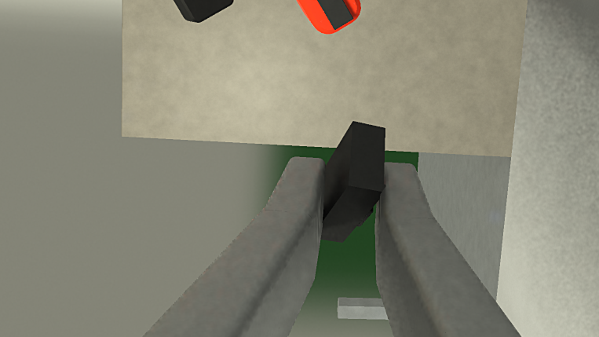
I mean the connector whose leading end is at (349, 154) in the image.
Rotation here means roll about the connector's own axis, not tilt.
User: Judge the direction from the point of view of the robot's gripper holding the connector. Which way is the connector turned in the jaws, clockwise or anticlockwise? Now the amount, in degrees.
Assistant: clockwise, 16 degrees

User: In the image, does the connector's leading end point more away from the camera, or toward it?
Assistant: away
